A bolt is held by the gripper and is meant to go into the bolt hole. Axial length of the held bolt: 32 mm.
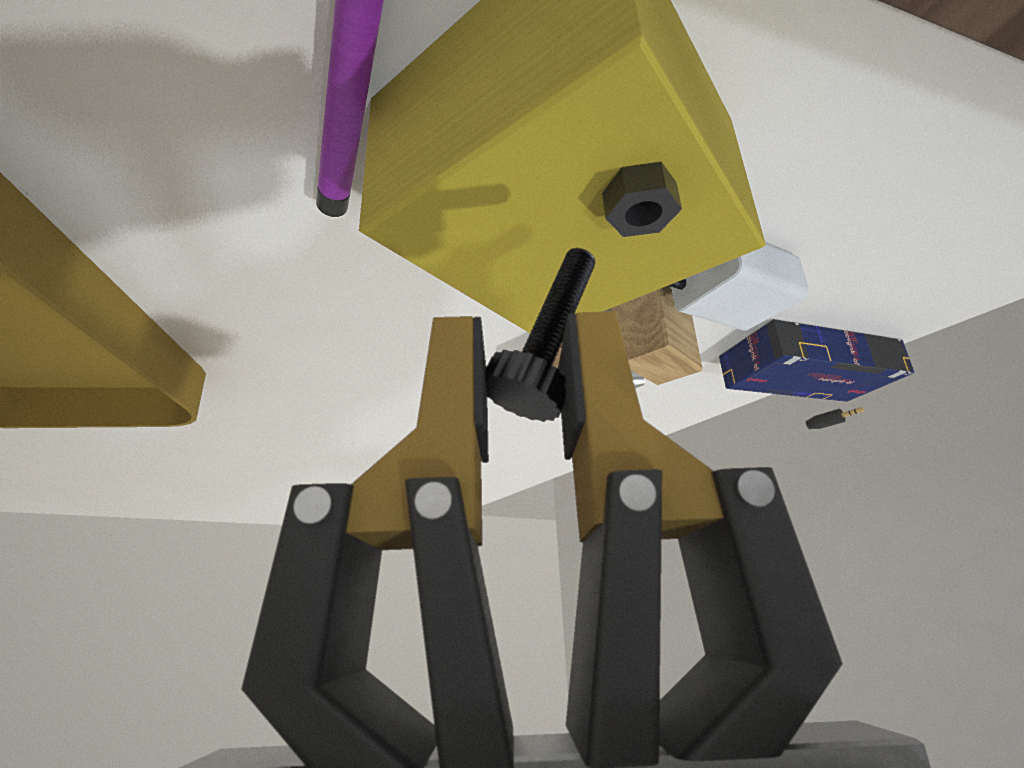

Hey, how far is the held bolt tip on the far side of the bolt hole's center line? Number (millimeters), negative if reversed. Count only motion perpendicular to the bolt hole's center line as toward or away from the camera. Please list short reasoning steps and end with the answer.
Leading end at [581, 258], bolt hole at [643, 214]
Gap along the axis ≈ 12.6 mm
Pushed straight in, it lands at [575, 205]
Its miss has a component of 21.9 px to the near side
Scale that way ≈ 3.33 px/mm
Offset = 21.9 / 3.33 = 6.6 mm
Answer: -6.6
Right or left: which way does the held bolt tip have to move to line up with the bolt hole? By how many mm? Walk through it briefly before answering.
Leading end at [581, 258], bolt hole at [643, 214]
Gap along the axis ≈ 12.6 mm
Pushed straight in, it lands at [575, 205]
Its miss has a component of 66.1 px left
Scale that way ≈ 5.12 px/mm
Offset = 66.1 / 5.12 = 12.9 mm
Answer: 12.9 mm right
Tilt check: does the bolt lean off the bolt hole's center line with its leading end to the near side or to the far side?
Far side
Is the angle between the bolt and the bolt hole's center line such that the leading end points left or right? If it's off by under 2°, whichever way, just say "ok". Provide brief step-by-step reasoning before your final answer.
Leading end at [581, 258]
30 mm back along its center line: [522, 391]
If it were straight, that would be at [597, 406]
The difference has a component of 69.7 px left
At about 5.97 px/mm, that's 69.7 / 5.97 = 11.7 mm
Its back end leans asin(11.7 / 30) = 23° that way, so its leading end points right
Answer: Right
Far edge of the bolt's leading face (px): [582, 268]
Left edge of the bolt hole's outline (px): [624, 217]
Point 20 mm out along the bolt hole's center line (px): [657, 298]
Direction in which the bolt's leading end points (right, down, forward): [0.38, -0.83, 0.40]
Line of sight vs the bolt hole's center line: 51°
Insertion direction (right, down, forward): [-0.04, -0.92, 0.40]
